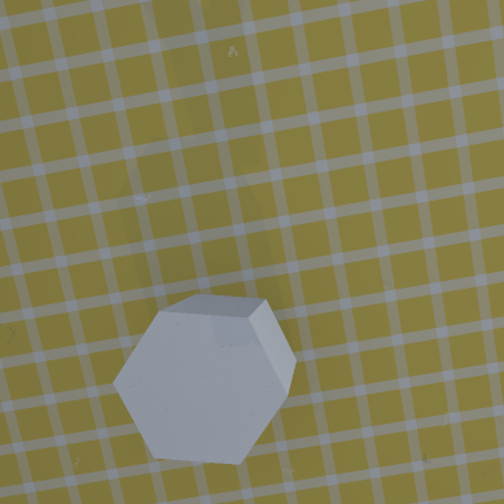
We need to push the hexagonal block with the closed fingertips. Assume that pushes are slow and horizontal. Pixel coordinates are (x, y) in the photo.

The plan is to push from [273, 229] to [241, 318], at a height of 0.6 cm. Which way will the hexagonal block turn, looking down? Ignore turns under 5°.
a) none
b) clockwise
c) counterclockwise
a

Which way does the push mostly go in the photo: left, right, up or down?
down
